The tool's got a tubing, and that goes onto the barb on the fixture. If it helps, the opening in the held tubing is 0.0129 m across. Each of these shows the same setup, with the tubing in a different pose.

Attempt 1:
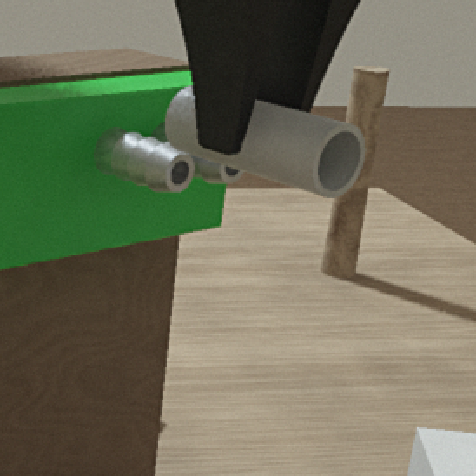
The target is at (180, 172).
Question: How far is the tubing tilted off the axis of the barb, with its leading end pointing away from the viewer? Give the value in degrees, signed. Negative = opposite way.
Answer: 2

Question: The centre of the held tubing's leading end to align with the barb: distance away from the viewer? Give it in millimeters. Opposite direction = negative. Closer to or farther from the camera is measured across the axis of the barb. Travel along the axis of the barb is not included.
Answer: 3

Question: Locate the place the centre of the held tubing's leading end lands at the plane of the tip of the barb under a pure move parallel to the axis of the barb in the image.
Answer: (187, 118)

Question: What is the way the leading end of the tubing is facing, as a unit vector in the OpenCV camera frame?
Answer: [-0.56, -0.38, 0.74]

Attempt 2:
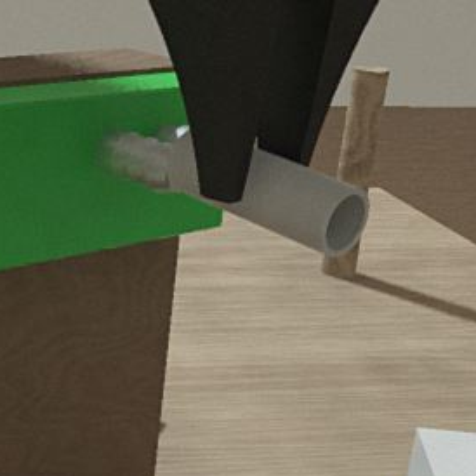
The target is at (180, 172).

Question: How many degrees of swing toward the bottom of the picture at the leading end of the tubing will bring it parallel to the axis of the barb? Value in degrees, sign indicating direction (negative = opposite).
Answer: 4

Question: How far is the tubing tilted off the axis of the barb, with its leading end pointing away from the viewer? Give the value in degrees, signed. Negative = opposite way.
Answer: -3

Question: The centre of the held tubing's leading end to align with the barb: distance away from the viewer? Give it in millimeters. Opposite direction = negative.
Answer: 1

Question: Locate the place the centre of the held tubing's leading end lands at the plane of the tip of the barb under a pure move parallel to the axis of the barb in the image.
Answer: (181, 156)

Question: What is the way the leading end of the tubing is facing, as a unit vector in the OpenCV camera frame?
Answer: [-0.62, -0.43, 0.66]

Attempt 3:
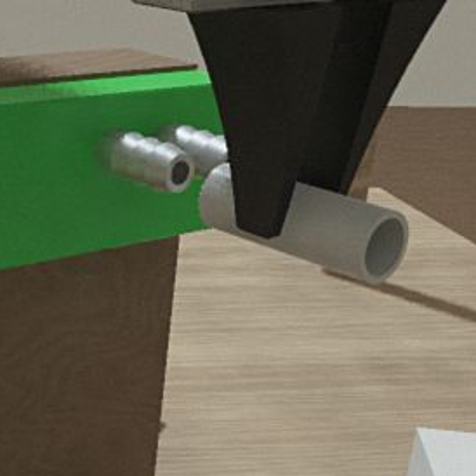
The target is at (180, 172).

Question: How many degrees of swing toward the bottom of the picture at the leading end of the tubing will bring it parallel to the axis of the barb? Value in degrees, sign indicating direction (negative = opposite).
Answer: 0

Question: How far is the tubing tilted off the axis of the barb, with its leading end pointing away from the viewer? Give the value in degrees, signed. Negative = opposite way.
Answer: 0

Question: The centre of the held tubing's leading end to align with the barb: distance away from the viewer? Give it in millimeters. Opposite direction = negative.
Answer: -2

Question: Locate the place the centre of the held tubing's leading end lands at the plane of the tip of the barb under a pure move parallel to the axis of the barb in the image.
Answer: (182, 182)

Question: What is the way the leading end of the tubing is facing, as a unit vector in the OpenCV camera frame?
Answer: [-0.60, -0.36, 0.71]

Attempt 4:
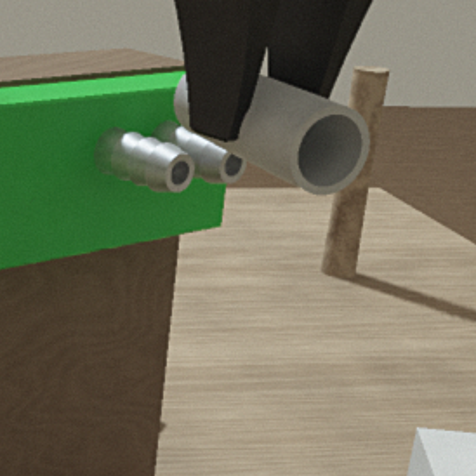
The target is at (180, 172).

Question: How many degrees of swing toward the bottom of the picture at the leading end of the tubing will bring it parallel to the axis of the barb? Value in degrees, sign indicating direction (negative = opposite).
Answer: 5

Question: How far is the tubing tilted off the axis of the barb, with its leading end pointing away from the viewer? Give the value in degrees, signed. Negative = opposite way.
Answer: 17

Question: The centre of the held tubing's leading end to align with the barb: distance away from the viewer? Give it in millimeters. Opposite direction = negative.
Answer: 29

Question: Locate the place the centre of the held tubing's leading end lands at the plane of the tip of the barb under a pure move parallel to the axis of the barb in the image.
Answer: (118, 74)

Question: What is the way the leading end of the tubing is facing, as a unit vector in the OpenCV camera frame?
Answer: [-0.32, -0.43, 0.85]

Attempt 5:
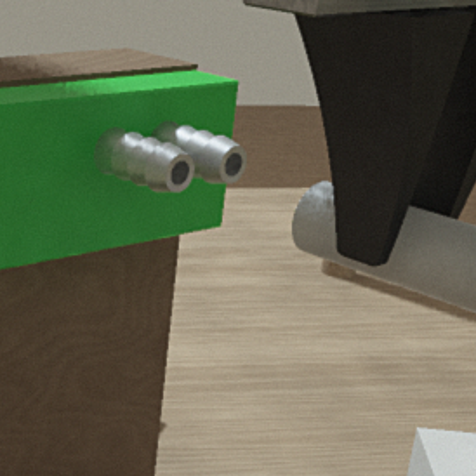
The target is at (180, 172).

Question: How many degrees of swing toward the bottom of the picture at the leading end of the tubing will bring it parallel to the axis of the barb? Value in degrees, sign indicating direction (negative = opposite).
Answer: 0

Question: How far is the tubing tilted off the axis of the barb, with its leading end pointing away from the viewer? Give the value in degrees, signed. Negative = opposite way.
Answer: 0

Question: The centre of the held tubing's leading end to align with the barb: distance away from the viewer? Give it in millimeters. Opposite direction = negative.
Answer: 0

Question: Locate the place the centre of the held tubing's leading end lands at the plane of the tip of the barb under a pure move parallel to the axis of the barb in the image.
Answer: (180, 172)

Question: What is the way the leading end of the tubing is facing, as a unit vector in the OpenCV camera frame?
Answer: [-0.59, -0.37, 0.71]
